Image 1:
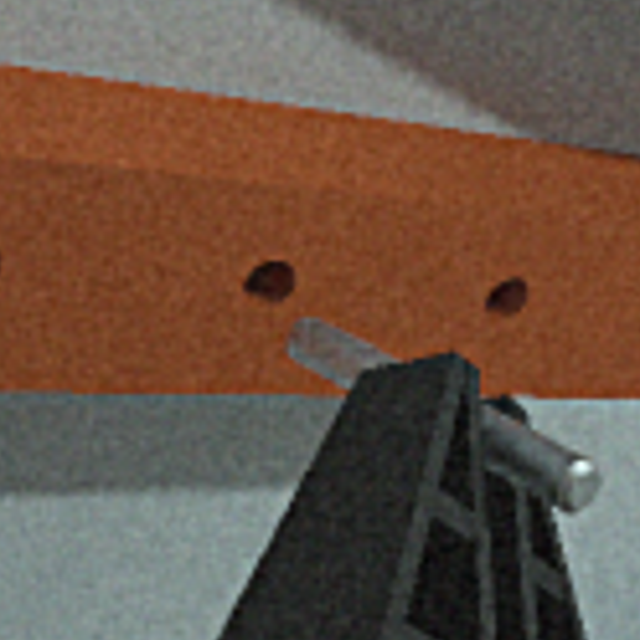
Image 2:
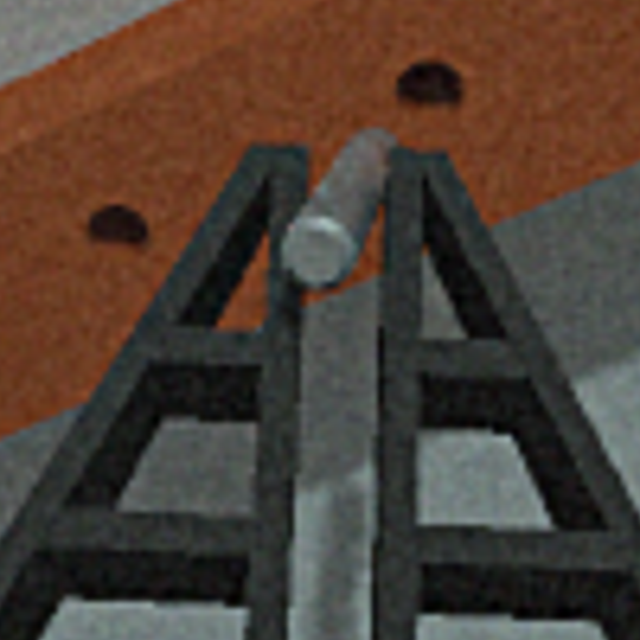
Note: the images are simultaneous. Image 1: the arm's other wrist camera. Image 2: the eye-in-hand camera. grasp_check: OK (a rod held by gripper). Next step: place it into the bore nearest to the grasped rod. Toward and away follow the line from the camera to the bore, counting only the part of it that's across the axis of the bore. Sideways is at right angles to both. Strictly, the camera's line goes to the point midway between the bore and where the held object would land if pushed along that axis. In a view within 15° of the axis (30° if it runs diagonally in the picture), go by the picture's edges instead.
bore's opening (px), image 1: (270, 285)
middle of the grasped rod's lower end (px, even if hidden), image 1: (302, 337)
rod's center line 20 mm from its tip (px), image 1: (451, 417)
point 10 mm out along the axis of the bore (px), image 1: (315, 344)
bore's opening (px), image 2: (429, 92)
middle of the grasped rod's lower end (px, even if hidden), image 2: (374, 154)
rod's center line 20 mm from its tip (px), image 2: (345, 206)
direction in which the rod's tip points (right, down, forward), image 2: [0.12, -0.11, 0.99]
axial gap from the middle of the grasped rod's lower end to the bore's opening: 12.0 mm
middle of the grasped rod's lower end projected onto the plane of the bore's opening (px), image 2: (382, 86)
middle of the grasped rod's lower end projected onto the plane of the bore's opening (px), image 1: (247, 264)
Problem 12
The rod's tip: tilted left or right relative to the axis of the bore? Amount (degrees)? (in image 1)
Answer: 16 degrees left
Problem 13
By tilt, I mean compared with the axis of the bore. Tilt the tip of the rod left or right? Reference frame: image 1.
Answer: Right
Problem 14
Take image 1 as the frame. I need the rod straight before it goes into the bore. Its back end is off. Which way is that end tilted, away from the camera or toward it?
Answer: Toward the camera.
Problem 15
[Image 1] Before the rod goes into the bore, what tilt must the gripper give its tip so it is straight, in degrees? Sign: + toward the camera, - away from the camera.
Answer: +6°
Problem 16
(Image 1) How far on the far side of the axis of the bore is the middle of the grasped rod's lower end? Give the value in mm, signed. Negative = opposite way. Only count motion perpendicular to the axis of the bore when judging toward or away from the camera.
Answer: -3.7
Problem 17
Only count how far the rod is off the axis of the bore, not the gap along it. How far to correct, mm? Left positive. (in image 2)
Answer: -3.7 mm
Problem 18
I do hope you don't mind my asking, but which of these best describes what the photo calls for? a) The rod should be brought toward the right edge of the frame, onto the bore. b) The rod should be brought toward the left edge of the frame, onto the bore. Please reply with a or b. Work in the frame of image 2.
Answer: a
